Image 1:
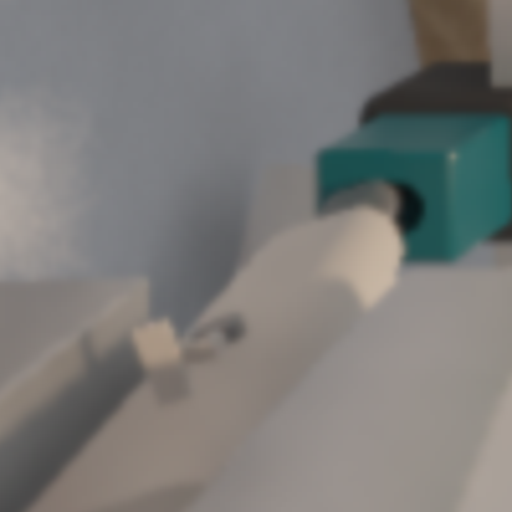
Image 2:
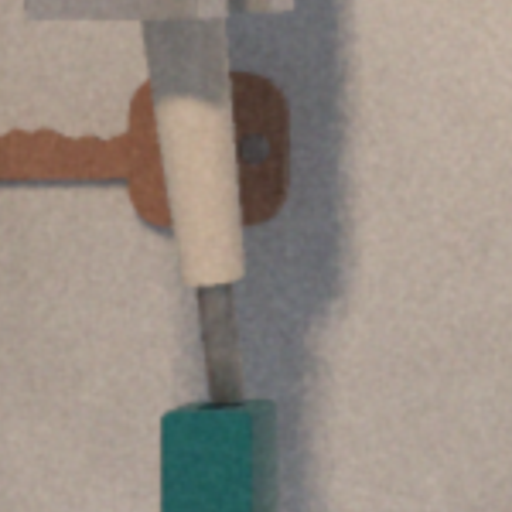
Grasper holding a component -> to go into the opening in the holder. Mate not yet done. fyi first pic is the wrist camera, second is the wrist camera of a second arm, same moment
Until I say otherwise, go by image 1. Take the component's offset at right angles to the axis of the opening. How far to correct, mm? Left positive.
-1.2 mm

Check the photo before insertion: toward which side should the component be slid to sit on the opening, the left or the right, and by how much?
The right, 1.2 mm

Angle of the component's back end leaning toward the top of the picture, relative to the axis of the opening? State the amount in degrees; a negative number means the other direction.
-4

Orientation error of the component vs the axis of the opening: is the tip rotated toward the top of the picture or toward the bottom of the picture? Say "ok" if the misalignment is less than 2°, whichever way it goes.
Up

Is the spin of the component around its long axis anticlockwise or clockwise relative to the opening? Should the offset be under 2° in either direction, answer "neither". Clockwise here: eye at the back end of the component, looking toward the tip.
Anticlockwise

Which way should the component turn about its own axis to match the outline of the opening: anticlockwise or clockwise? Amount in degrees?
Clockwise, 17°

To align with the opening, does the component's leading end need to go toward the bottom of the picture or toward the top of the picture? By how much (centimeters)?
Down, 0.02 cm

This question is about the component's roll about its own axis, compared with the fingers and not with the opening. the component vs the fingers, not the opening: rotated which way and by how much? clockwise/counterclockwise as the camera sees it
counterclockwise, 17°

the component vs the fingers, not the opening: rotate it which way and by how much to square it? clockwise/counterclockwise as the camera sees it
clockwise, 17°
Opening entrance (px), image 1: (383, 208)
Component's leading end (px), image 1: (360, 207)
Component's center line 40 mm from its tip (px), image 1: (214, 446)
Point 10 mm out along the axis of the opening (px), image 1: (323, 246)
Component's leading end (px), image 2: (227, 395)
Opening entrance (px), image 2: (220, 405)
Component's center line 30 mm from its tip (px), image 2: (184, 34)
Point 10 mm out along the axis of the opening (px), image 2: (221, 282)
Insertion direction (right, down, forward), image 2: [0.01, 1.00, -0.05]
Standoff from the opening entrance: 0.07 cm
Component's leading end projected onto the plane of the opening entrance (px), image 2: (227, 403)
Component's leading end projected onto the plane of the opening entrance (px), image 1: (365, 205)

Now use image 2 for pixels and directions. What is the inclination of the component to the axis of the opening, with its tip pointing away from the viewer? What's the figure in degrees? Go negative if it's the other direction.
9

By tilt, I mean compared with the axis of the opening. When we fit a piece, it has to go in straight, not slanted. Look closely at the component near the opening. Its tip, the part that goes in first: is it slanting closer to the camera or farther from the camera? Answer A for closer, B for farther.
B
